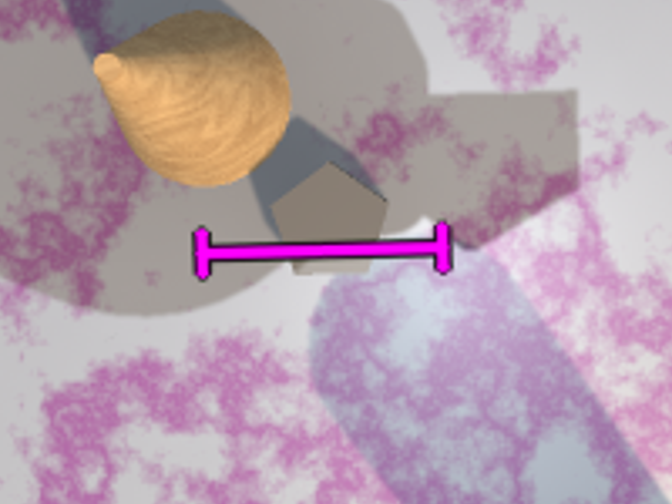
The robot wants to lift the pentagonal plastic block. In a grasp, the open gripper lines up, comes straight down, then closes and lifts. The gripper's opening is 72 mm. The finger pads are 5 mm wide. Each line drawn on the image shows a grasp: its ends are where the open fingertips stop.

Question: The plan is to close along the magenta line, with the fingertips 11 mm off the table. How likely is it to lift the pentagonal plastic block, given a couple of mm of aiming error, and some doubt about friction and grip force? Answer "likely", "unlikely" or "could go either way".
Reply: likely
